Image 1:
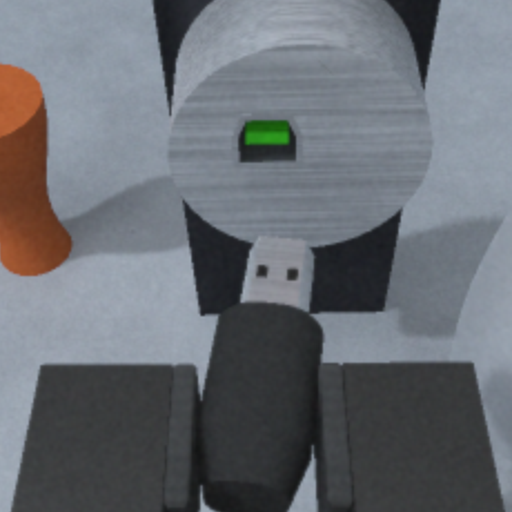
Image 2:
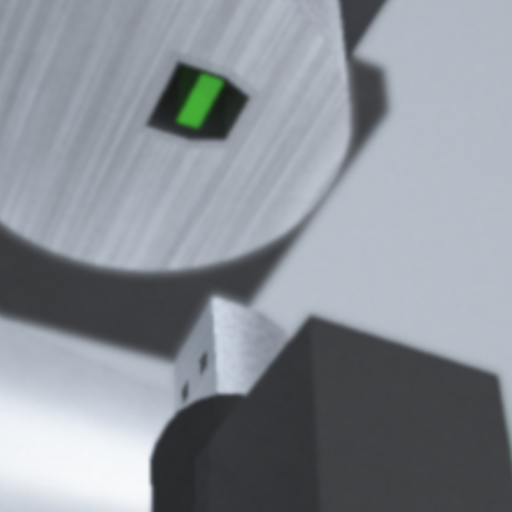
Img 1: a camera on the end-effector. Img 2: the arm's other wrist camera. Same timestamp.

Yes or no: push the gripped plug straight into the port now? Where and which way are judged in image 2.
No. Tilt the gripped plug's rear end 3° to the left and 7° further from the camera, pivoting on its leading end. Move the gripped plug 3.4 mm to the left and 3.2 mm nearer to the camera. Then push it straight in.
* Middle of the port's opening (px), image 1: (267, 141)
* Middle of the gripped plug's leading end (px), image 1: (282, 256)
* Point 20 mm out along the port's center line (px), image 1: (268, 240)
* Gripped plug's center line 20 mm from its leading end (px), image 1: (261, 395)
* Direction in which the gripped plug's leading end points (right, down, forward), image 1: [0.13, -0.80, 0.59]
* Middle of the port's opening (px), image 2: (199, 106)
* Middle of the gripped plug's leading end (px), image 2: (232, 340)
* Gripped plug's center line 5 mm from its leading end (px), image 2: (236, 383)
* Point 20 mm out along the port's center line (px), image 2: (193, 255)
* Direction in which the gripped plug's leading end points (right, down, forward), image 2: [-0.07, -0.72, 0.69]
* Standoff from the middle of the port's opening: 26.6 mm
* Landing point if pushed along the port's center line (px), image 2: (234, 132)
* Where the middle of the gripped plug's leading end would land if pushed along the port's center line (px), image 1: (277, 118)
